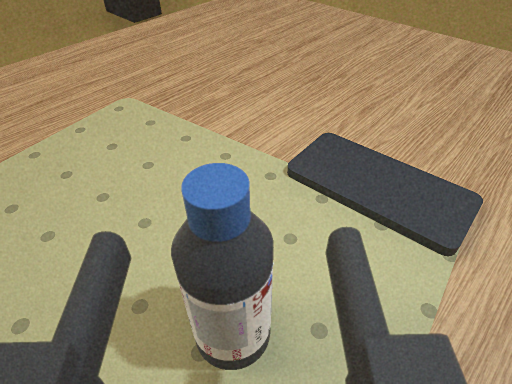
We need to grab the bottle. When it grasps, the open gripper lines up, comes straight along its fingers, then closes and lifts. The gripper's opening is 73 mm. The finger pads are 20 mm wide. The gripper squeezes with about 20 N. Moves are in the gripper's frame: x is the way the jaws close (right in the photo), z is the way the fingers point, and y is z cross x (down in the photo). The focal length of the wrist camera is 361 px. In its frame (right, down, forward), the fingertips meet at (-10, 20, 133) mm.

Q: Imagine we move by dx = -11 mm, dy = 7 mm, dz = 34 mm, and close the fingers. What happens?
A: It's held firmly, and lifts cleanly.

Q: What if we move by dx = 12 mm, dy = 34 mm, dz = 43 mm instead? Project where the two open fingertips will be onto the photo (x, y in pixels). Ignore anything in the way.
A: (187, 220) and (327, 217)

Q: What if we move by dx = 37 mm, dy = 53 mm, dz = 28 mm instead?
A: (237, 264) and (375, 262)

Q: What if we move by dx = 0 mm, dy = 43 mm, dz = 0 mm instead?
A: (152, 305) and (314, 302)

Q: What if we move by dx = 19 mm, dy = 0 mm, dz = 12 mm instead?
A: (184, 222) and (371, 219)

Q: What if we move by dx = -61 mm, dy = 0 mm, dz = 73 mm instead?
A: (42, 134) and (184, 132)

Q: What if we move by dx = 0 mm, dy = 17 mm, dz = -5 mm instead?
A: (136, 284) and (323, 281)

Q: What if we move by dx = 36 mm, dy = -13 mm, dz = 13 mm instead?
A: (226, 195) and (423, 191)

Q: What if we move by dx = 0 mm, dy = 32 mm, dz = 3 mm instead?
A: (148, 287) and (316, 283)
